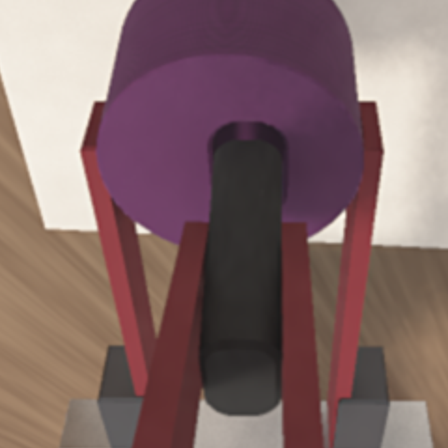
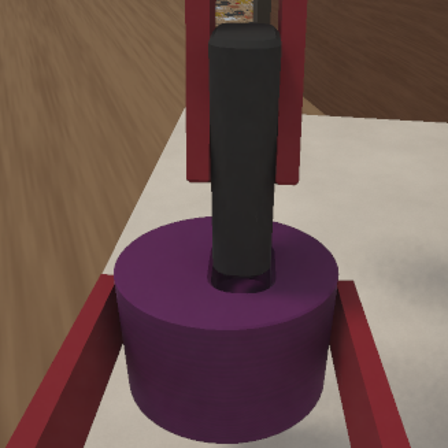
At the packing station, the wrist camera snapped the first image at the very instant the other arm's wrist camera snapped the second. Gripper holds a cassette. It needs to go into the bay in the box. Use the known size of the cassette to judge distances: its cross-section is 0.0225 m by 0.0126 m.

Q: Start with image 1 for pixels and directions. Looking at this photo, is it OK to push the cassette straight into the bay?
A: Yes. It's lined up and straight, so guide it straight in.
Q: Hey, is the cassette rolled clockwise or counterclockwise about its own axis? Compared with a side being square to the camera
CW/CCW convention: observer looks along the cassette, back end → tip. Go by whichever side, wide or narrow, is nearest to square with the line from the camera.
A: counterclockwise
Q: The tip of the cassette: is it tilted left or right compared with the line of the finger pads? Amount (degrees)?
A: 0°
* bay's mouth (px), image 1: [248, 172]
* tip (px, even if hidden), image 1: [248, 181]
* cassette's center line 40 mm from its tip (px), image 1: [242, 356]
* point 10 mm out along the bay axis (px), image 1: [247, 209]
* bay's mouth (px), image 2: [242, 263]
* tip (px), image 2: [242, 254]
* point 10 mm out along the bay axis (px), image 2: [242, 224]
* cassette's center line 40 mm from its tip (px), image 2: [245, 63]
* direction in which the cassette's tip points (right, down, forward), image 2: [-0.02, 0.81, 0.59]
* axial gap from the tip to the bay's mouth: 0.002 m
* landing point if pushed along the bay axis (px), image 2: [242, 263]
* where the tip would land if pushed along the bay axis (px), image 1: [248, 172]
